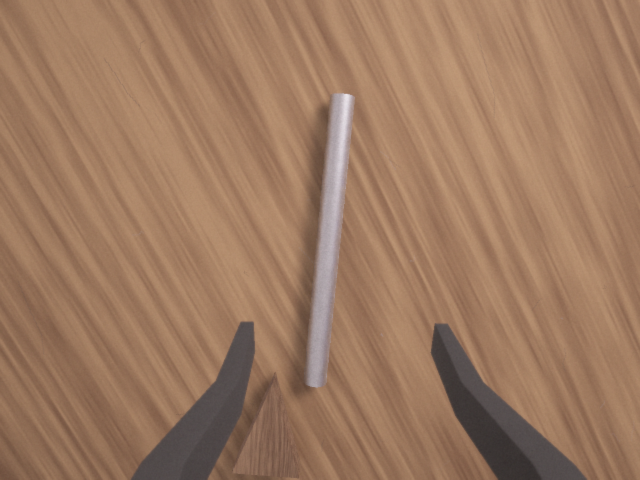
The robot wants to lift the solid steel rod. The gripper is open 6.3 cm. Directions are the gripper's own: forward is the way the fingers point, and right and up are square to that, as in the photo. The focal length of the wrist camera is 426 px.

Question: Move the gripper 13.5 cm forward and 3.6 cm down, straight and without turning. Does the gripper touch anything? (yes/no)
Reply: no

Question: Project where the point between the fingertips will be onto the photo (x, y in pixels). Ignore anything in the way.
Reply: (330, 264)

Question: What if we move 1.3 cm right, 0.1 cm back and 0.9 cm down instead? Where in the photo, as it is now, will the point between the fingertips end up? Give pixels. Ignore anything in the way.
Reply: (377, 360)

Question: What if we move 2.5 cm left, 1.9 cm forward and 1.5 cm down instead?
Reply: (279, 339)

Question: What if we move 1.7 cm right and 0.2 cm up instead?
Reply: (392, 332)

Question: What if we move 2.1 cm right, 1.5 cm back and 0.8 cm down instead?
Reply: (410, 384)

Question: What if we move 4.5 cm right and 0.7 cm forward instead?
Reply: (464, 327)

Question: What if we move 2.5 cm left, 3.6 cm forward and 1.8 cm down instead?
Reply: (281, 322)

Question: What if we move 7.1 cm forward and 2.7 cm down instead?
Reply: (334, 301)

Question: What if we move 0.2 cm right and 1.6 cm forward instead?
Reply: (346, 311)
